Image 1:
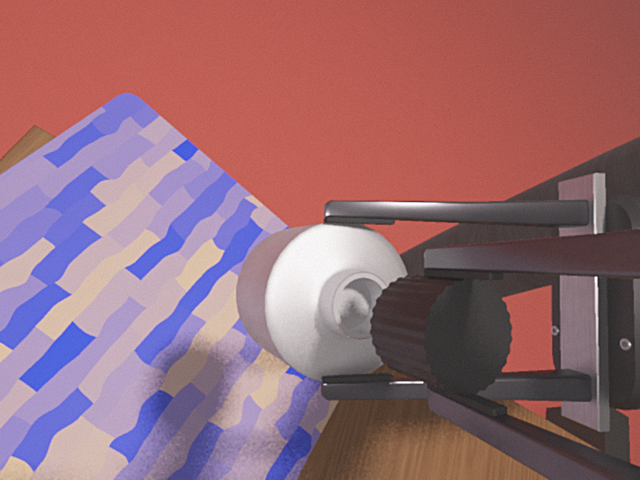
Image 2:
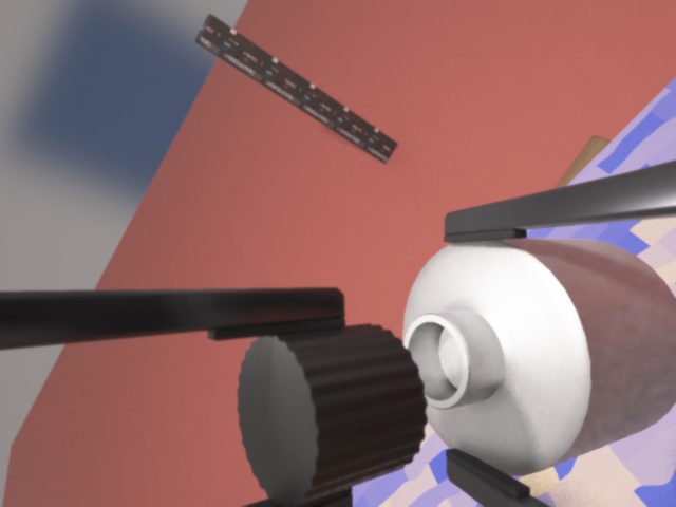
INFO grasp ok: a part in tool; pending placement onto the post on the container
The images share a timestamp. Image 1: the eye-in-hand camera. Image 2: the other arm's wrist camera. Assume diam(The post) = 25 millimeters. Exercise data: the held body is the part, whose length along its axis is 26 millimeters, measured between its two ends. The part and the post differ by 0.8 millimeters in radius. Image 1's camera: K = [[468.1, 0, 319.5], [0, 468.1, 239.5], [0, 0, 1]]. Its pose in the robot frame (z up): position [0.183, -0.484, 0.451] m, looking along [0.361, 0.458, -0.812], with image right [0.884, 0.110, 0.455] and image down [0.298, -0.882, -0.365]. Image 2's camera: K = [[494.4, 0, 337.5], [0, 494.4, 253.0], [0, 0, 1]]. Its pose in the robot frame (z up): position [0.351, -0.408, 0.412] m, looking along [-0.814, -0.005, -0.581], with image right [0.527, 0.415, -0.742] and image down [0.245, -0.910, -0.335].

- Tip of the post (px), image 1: (363, 305)
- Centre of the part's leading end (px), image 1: (411, 324)
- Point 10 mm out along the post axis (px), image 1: (376, 308)
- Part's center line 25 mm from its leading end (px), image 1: (467, 335)
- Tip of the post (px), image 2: (433, 360)
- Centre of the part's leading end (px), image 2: (375, 395)
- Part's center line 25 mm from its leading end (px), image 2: (277, 416)
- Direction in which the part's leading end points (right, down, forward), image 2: [0.81, 0.00, 0.59]
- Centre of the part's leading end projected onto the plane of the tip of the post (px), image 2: (449, 380)
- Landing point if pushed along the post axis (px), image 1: (376, 315)

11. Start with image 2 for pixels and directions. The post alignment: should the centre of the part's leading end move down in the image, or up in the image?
Up

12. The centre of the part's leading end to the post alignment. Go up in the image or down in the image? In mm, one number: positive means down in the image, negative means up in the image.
-5

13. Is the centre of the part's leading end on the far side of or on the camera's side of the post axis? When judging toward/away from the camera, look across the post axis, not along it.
Camera's side

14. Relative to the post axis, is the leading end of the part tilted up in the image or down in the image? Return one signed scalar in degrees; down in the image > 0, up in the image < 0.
-1

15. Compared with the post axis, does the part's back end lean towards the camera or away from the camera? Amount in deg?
Towards, 3°

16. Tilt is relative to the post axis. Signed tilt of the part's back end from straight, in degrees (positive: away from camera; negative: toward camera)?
-3°
